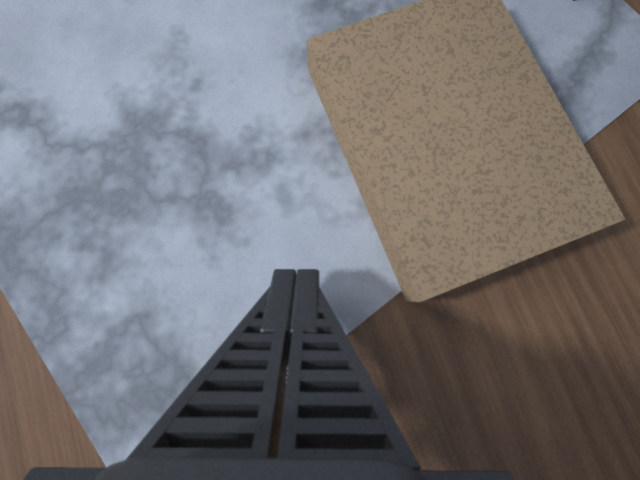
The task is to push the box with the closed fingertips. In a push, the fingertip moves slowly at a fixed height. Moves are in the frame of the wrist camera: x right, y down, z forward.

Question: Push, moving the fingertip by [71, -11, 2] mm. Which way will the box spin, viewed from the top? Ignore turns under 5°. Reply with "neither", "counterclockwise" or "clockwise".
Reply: counterclockwise
